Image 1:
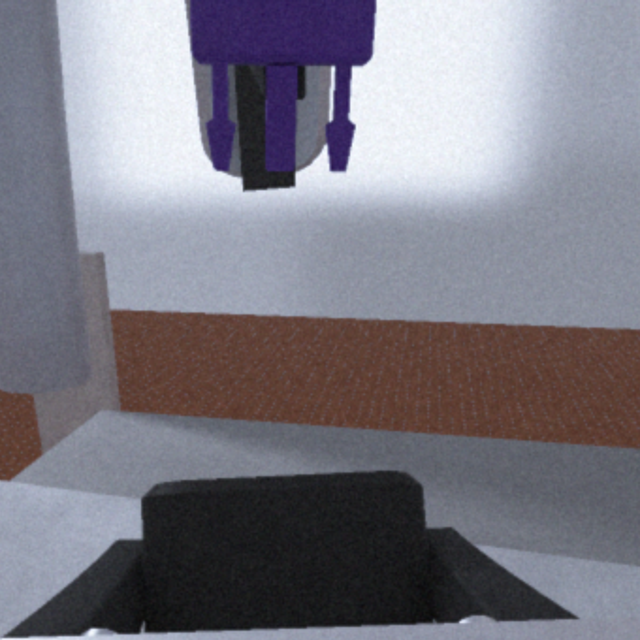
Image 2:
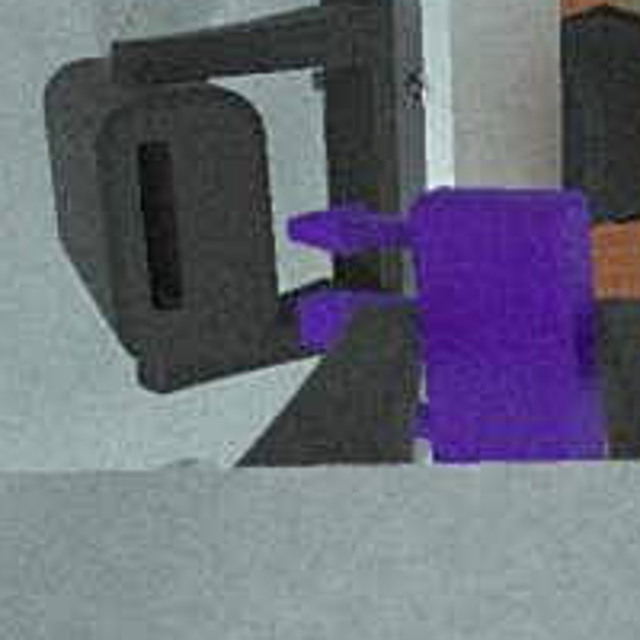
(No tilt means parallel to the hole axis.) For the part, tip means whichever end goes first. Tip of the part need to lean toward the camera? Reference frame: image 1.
Yes
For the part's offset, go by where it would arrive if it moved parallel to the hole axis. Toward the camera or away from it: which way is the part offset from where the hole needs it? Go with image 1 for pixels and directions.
Toward
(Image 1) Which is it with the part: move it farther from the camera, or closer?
Move it farther from the camera, 5 mm.
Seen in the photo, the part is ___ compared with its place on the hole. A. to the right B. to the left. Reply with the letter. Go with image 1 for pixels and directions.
A
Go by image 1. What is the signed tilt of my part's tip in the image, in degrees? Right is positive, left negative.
-4°
